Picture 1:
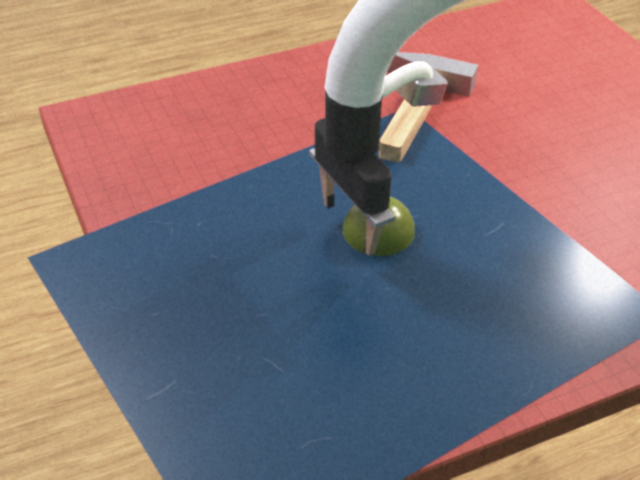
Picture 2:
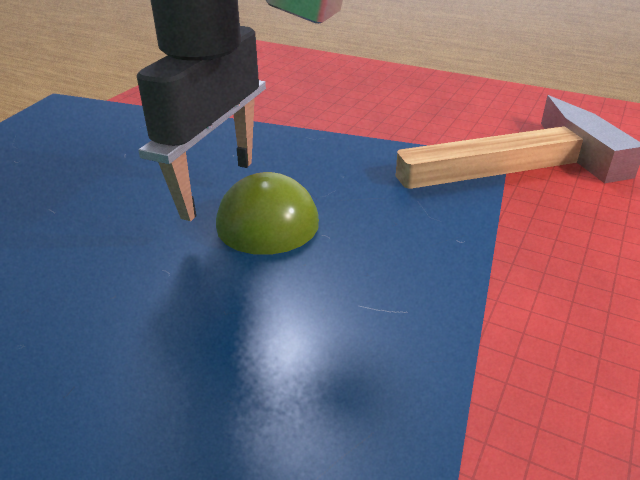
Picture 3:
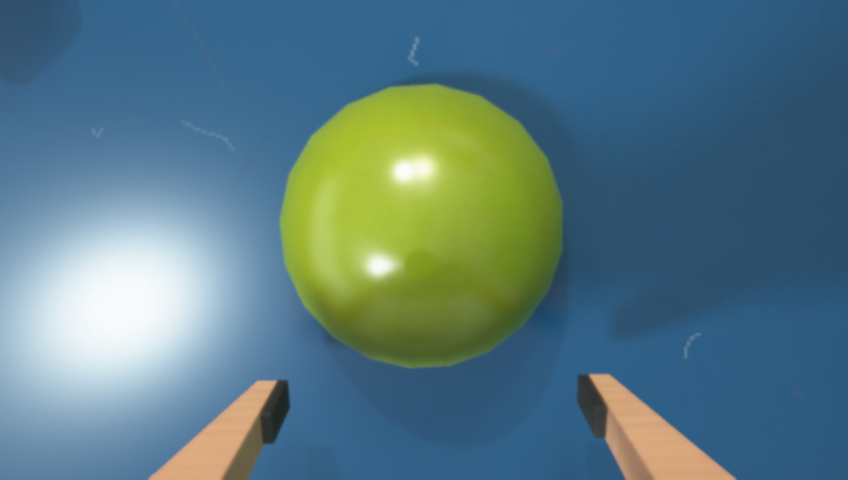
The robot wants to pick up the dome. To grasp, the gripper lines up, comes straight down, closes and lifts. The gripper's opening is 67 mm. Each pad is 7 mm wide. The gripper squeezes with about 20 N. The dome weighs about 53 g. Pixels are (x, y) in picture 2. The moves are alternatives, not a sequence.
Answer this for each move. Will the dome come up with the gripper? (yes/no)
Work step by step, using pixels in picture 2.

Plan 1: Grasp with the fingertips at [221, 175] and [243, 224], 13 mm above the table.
Way in: a finger hits the dome at [246, 206].
Answer: no

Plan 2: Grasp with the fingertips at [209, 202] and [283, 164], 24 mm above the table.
Way in: clear.
The fingers overlap it by 7 mm from their tips.
They meet a corner or a slope.
That's too steep for friction to hold.
Answer: no
